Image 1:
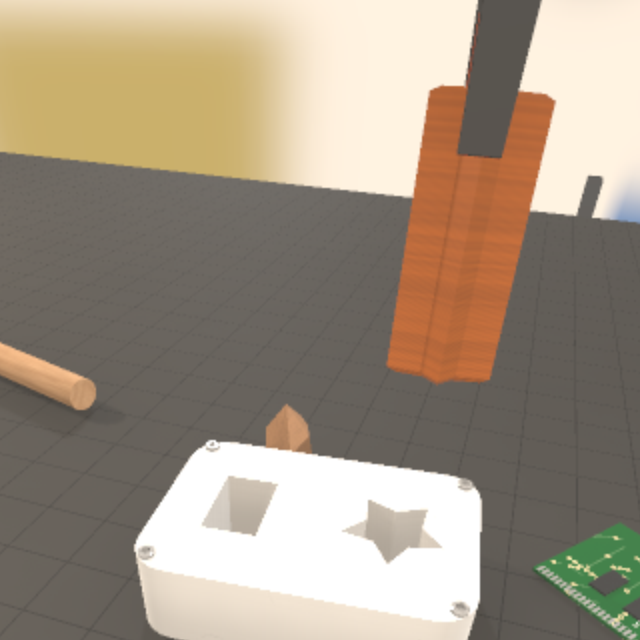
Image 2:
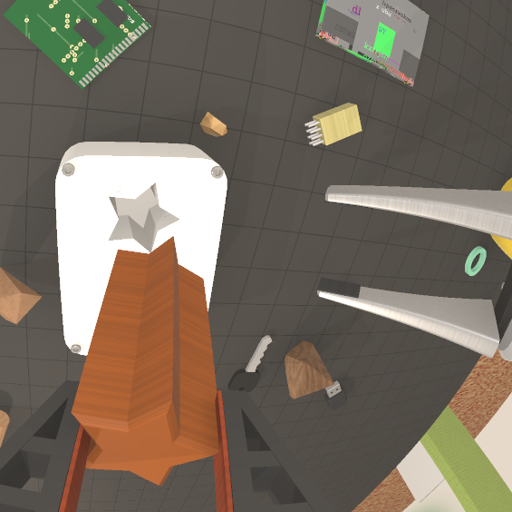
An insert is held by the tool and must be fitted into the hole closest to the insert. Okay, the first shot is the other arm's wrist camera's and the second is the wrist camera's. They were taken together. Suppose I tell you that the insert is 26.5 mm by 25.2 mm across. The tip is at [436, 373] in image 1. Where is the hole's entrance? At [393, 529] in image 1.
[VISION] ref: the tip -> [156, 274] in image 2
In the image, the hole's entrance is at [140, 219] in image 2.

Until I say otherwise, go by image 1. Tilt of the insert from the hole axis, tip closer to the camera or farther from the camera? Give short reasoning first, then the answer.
If it were straight, the insert would be seen about 65° from end-on
It's seen about 77° from end-on
Its tail end leans 77 - 65 = 12° farther from the camera, so its tip points closer to the camera
=> Closer
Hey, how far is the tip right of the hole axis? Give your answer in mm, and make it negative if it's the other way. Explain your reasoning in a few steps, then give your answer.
Tip at [436, 373], hole at [393, 529]
Gap along the axis ≈ 52.9 mm
Pushed straight in, it lands at [407, 527]
Its miss has a component of 13.7 px right
Scale that way ≈ 3.17 px/mm
Offset = 13.7 / 3.17 = 4.3 mm
=> +4.3
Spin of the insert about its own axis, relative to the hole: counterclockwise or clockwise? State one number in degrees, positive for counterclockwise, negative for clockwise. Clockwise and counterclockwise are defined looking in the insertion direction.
+2
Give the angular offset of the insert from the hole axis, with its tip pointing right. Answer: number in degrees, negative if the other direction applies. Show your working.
Tip at [436, 373]
30 mm back along its center line: [460, 250]
If it were straight, that would be at [458, 254]
The difference has a component of 1.4 px right
At about 4.27 px/mm, that's 1.4 / 4.27 = 0.3 mm
Its tail end leans asin(0.3 / 30) = 1° that way, so its tip points left
=> -1
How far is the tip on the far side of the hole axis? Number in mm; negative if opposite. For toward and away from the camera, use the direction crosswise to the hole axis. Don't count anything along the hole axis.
+1.9
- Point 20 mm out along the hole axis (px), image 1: [402, 477]
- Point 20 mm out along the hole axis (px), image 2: [147, 239]
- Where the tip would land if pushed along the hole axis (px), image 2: [136, 209]
